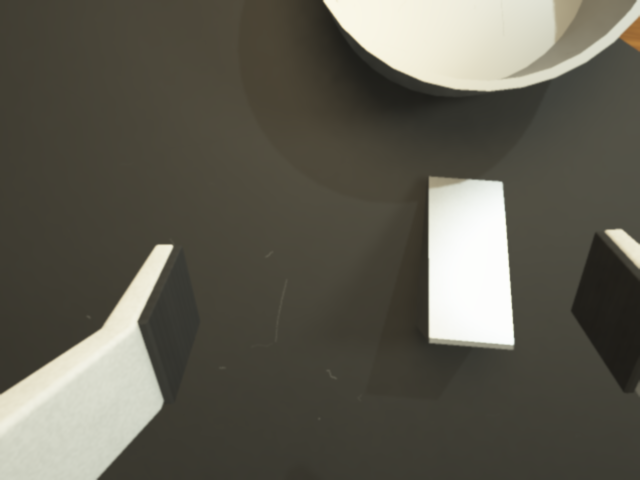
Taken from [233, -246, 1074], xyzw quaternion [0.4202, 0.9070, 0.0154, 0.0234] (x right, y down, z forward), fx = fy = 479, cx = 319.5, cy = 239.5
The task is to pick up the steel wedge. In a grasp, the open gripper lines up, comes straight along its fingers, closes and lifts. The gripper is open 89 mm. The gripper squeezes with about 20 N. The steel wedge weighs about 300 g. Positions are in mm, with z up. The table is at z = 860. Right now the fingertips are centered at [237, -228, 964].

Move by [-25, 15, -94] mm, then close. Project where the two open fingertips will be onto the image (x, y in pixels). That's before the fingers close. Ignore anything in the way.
[320, 232] and [532, 225]

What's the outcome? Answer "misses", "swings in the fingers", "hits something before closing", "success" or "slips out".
success

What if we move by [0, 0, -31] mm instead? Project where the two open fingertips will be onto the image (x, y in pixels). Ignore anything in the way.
[222, 270] and [527, 260]

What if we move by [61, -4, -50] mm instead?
[114, 389] and [373, 383]

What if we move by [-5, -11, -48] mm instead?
[217, 231] and [488, 222]

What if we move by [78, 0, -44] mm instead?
[82, 443] and [350, 438]

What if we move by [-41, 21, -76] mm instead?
[357, 211] and [591, 203]

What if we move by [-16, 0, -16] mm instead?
[248, 230] and [591, 218]

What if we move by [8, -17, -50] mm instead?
[182, 249] and [448, 240]
